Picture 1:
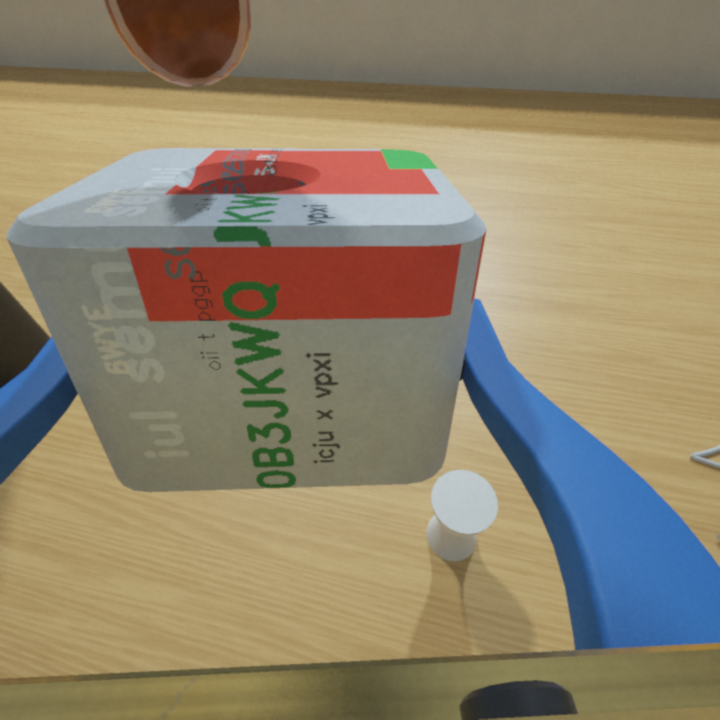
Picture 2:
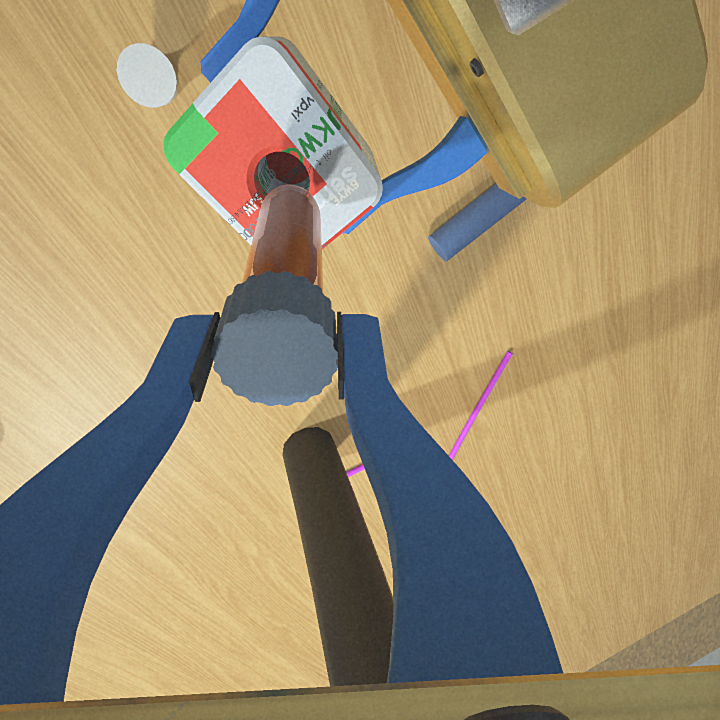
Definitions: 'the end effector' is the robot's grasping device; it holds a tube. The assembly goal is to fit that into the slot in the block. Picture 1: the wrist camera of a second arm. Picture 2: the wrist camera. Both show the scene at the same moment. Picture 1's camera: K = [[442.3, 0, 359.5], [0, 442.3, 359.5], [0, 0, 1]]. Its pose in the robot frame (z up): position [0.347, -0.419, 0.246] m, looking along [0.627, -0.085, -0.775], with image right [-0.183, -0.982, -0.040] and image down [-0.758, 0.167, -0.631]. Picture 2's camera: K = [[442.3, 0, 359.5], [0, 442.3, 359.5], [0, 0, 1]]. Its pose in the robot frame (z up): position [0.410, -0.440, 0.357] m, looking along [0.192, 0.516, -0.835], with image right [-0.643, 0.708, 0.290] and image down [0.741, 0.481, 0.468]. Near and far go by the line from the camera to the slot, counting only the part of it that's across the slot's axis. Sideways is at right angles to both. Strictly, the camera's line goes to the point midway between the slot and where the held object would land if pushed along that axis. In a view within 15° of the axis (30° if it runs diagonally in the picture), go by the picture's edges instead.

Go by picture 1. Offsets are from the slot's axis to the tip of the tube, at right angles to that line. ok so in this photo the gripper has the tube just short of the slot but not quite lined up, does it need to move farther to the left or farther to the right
farther to the right
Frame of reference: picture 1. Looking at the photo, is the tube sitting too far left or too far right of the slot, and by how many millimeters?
Too far left, 5.0 mm
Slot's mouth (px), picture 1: (249, 174)
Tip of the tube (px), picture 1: (198, 85)
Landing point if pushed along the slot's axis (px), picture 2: (294, 194)
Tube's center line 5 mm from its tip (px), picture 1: (187, 37)
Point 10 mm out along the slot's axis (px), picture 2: (278, 192)
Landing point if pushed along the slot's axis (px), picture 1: (213, 175)
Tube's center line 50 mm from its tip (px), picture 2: (282, 296)
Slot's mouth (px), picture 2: (281, 183)
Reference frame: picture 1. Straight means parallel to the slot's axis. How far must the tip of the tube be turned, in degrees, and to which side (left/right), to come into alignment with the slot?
3 degrees, left
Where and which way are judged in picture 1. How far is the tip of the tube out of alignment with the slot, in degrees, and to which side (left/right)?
3 degrees, right
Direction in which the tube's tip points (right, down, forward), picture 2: [-0.08, -0.63, 0.77]
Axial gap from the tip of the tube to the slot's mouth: 11.1 mm
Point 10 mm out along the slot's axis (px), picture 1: (239, 95)
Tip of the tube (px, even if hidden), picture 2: (291, 206)
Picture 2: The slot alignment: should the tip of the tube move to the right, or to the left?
Left
